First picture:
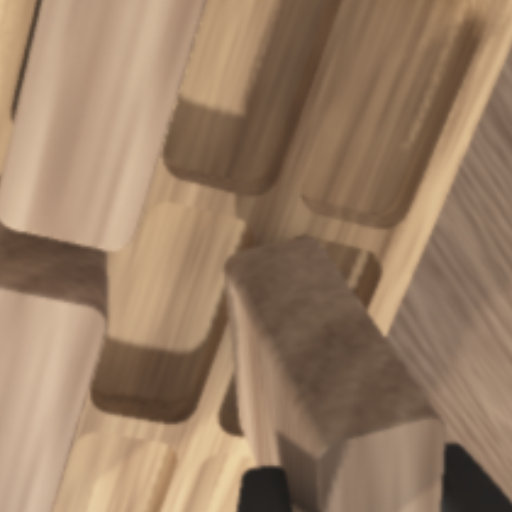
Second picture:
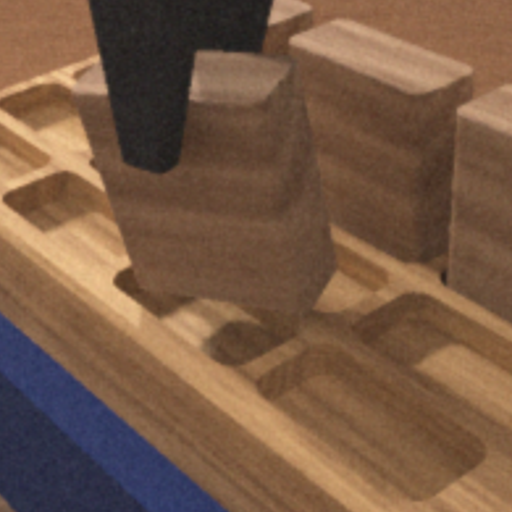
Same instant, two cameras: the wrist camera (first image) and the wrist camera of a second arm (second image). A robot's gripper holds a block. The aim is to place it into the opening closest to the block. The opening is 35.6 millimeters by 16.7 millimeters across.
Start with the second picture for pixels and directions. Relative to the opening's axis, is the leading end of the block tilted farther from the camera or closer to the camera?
farther

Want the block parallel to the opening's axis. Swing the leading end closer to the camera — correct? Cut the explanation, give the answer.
yes
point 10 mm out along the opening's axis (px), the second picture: x=198, y=252
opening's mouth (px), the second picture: x=203, y=302
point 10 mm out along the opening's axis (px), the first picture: x=312, y=383

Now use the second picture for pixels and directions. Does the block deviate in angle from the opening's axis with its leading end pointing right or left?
right

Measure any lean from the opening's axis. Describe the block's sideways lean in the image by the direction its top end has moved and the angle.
Left, 8°

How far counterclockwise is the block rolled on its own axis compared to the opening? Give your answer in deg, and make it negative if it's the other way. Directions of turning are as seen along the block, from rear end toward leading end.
24

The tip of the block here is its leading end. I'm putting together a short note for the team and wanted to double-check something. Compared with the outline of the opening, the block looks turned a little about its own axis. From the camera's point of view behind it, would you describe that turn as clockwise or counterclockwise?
Counterclockwise
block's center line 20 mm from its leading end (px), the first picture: x=326, y=432
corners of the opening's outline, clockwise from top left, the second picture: x=104, y=278, x=181, y=241, x=311, y=327, x=230, y=373
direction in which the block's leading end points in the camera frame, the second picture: [0.20, 0.74, 0.65]
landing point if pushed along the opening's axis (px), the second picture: x=238, y=296
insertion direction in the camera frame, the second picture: [0.05, 0.79, 0.61]
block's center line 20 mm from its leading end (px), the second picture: x=208, y=174
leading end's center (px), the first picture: x=278, y=339
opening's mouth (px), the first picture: x=298, y=346

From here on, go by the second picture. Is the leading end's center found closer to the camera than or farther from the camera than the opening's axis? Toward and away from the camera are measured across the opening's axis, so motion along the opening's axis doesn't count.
farther

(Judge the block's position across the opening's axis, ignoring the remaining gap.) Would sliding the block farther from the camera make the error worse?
Yes
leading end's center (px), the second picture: x=236, y=275
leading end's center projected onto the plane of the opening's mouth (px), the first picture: x=272, y=324

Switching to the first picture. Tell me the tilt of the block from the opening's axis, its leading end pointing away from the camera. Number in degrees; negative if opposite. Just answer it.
-7
